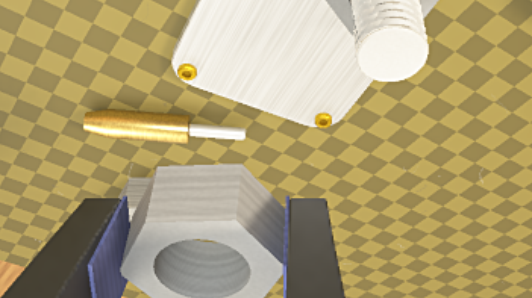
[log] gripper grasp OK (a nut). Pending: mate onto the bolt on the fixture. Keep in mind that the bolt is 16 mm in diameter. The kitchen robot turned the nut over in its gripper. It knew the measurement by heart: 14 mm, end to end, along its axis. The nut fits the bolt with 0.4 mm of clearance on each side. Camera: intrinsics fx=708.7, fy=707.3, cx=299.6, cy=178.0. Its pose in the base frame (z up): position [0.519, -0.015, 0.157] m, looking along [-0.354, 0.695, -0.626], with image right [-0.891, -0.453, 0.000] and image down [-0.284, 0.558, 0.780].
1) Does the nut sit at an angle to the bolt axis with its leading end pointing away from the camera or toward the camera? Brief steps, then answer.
If it were straight, the nut would be seen about 54° from end-on
It's seen about 48° from end-on
Its tail end leans 54 - 48 = 6° toward the camera, so its leading end points away from the camera
Final answer: Away
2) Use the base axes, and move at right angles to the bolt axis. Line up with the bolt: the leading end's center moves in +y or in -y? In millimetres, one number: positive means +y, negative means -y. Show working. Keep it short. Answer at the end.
Move right ≈ 36.6 mm, along [-0.89, -0.47, 0.00]
Move away from the camera ≈ -5.3 mm, along [-0.47, 0.89, 0.00]
y: 36.6 × -0.47 + -5.3 × 0.89 = -21.9 mm
Final answer: -21.9
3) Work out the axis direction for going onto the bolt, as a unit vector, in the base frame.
[0.00, 0.00, -1.00]
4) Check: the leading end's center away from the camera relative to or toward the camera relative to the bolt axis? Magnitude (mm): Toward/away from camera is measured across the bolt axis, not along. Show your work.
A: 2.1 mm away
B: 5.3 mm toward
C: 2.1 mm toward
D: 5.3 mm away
Leading end at (210, 213), bolt at (391, 57)
Gap along the axis ≈ 37.2 mm
Pushed straight on, it lands at (223, 77)
Its miss has a component of 18.3 px away from the camera
Scale that way ≈ 3.44 px/mm
Offset = 18.3 / 3.44 = 5.3 mm
Final answer: D
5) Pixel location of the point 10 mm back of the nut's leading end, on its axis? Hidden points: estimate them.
(204, 254)
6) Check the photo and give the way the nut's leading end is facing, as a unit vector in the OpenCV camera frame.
[0.01, -0.70, 0.71]
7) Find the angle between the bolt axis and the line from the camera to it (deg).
42°
